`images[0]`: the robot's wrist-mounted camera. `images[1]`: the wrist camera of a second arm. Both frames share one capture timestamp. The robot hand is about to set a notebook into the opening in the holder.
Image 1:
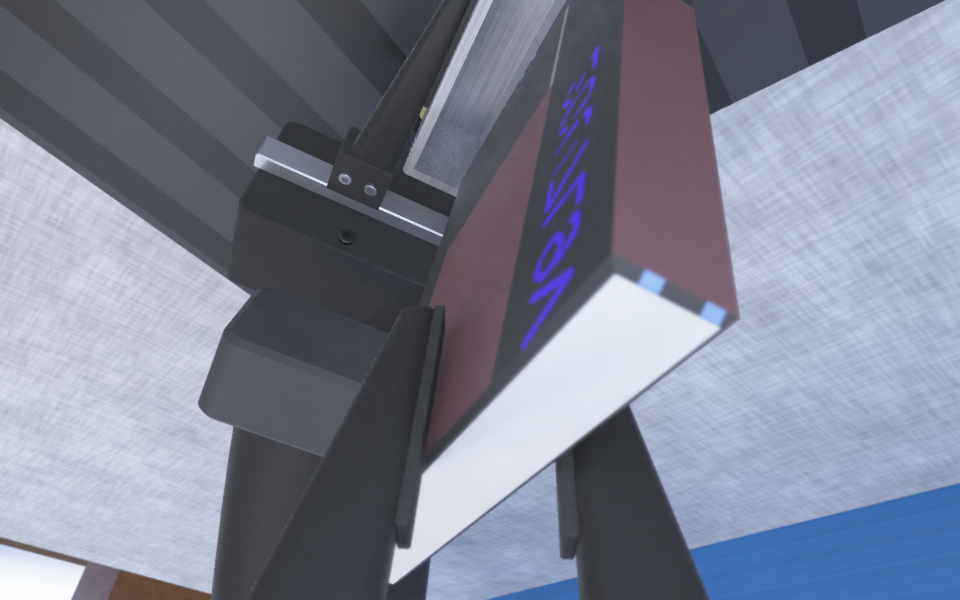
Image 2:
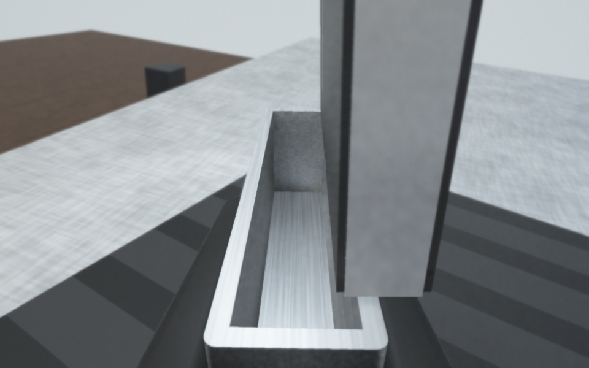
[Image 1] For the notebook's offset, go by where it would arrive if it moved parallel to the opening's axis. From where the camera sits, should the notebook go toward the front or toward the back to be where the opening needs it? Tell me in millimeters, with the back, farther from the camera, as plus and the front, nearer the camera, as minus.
-1.1 mm
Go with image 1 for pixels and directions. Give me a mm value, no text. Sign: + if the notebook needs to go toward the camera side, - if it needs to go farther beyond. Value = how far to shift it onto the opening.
1.1
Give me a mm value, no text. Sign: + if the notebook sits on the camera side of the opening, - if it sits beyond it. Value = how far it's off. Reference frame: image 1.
-1.1
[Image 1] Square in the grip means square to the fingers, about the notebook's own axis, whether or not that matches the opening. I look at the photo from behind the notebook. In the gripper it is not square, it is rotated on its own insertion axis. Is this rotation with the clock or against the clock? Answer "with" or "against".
with
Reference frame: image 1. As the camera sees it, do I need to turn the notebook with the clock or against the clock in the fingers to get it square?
against
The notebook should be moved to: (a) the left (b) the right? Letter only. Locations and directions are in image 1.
a
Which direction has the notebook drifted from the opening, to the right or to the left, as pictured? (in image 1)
It has drifted to the right.
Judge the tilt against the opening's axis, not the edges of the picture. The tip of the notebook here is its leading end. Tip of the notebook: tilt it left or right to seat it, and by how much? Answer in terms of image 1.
Left by 2°
